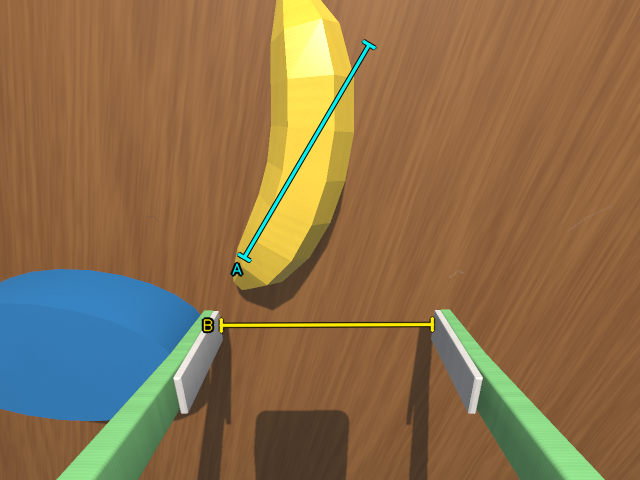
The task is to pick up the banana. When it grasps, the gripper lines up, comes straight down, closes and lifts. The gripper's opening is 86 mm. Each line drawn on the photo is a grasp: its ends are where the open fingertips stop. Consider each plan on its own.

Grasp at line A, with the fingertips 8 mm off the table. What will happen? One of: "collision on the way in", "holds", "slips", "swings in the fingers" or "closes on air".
collision on the way in

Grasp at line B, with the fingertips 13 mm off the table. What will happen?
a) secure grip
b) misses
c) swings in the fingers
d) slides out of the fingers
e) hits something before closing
b
